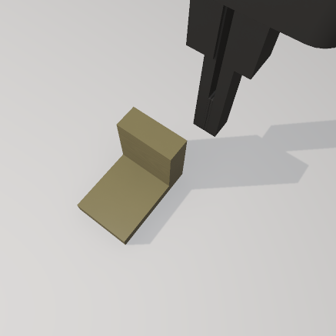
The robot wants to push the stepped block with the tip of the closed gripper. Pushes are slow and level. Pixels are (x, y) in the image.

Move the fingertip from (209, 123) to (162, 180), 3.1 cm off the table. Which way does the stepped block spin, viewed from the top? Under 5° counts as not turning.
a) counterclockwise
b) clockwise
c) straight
b

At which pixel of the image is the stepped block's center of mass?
(142, 167)

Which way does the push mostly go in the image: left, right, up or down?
down
